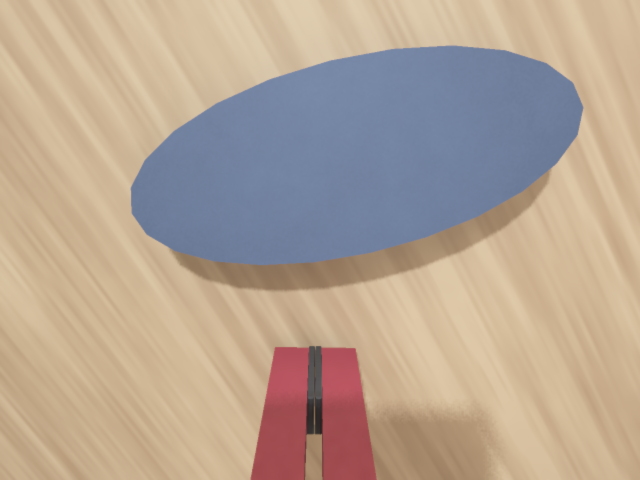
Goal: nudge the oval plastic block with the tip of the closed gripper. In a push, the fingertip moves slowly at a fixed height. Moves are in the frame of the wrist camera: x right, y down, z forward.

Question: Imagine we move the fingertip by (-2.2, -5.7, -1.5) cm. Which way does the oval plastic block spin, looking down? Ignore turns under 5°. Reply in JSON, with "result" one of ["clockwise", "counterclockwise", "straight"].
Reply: {"result": "clockwise"}

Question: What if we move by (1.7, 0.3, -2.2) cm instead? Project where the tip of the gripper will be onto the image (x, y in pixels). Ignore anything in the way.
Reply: (375, 392)
